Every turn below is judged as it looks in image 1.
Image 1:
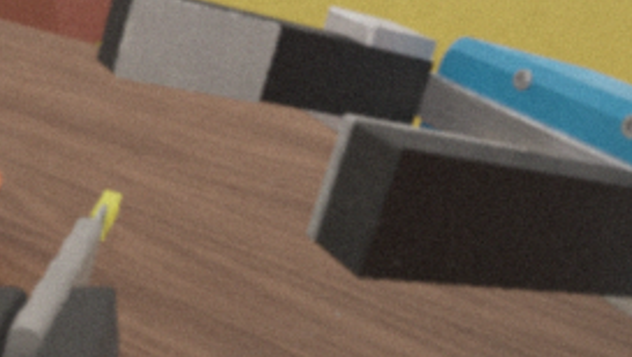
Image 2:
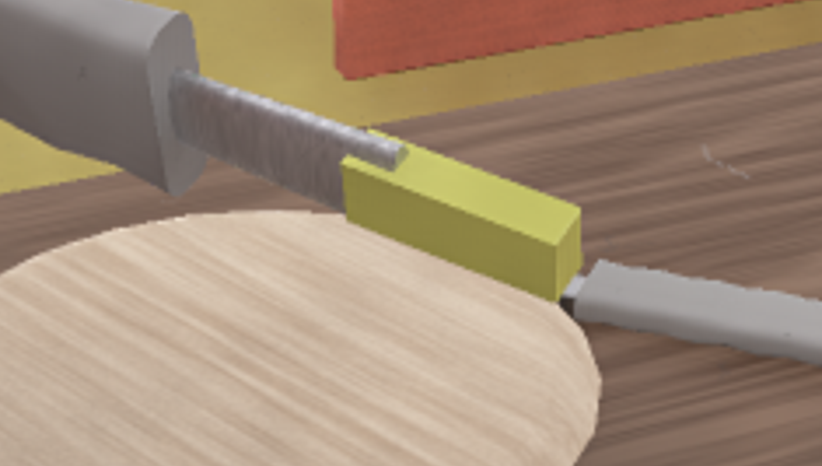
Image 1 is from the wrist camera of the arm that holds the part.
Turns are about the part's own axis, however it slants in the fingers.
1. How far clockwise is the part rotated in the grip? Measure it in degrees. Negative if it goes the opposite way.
17
